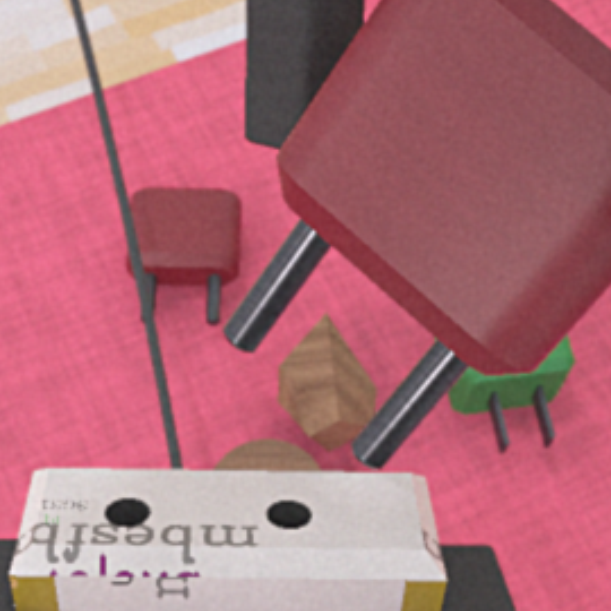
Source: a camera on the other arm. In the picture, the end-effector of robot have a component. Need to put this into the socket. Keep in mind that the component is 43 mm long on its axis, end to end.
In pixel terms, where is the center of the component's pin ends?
(299, 400)
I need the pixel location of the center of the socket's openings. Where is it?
(208, 513)
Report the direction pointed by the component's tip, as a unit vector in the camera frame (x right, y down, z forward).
[-0.57, 0.69, 0.45]
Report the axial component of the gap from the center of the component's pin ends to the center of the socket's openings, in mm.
15.4 mm
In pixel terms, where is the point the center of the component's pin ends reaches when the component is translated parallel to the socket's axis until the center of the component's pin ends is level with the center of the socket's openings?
(292, 509)
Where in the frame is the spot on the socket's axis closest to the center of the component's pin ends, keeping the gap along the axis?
(207, 403)
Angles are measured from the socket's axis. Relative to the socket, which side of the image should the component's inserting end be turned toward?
Right
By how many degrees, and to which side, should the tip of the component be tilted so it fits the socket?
33° to the right
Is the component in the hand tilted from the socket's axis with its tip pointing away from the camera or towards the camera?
Towards
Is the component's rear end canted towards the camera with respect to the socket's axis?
No
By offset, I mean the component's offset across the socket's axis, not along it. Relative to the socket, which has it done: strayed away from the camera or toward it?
away
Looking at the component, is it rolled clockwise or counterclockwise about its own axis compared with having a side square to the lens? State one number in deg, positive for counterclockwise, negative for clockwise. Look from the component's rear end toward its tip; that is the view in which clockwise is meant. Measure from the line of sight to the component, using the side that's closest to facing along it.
-12
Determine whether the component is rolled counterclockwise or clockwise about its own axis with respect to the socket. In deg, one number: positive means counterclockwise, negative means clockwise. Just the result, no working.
-32
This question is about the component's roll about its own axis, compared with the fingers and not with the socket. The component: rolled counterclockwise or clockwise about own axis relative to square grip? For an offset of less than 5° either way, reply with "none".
Counterclockwise
